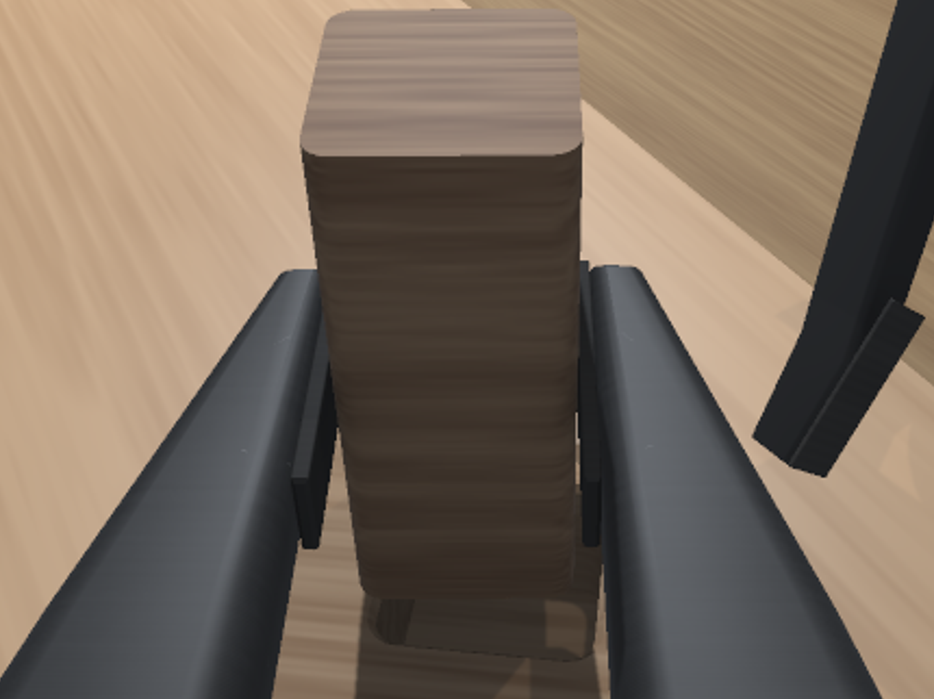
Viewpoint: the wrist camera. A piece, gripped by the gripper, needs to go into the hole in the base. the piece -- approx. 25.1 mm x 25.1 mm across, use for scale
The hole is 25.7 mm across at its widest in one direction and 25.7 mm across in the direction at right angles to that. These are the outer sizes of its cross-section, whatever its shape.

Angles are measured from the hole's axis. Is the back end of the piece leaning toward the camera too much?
Yes

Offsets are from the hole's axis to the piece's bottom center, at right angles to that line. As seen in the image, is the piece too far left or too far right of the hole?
Too far left

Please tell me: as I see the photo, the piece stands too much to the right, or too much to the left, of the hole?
Too much to the left

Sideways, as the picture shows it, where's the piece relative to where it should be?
Too far left

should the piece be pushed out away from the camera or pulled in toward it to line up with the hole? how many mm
pulled in toward the camera, 4.2 mm

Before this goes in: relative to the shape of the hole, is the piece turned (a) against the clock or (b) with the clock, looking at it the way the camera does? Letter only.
a

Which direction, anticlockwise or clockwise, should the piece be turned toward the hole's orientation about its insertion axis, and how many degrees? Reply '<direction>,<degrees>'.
clockwise,7

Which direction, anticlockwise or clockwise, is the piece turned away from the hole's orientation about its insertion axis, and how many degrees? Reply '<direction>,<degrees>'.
anticlockwise,7
